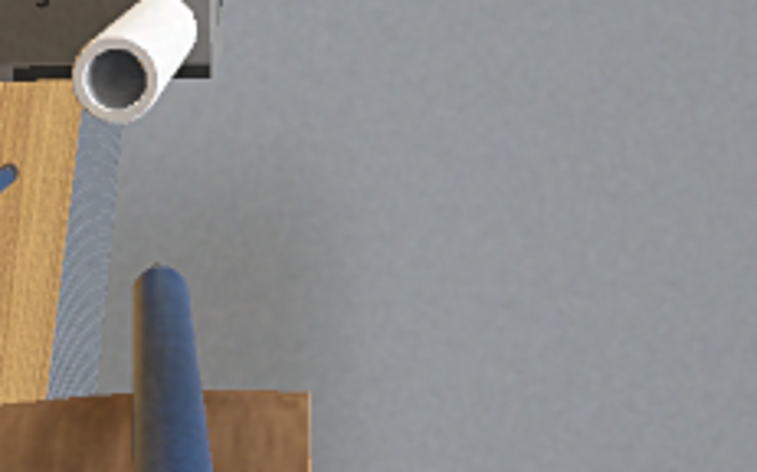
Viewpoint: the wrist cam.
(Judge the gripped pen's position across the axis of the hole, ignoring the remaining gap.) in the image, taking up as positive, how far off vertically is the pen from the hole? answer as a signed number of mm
-26 mm

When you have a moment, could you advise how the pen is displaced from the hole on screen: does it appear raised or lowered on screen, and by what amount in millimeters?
Lowered, 26 mm

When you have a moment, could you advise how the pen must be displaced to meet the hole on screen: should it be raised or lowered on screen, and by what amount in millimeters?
Raised, 26 mm

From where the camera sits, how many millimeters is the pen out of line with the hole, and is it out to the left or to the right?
8 mm, to the right

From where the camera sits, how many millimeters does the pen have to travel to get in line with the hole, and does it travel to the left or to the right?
8 mm, to the left

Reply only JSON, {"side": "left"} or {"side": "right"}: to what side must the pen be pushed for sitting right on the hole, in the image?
{"side": "left"}

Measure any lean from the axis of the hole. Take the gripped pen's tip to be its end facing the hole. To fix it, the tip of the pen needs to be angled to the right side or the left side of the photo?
It needs to be angled to the right side.

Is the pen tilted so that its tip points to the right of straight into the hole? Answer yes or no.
no
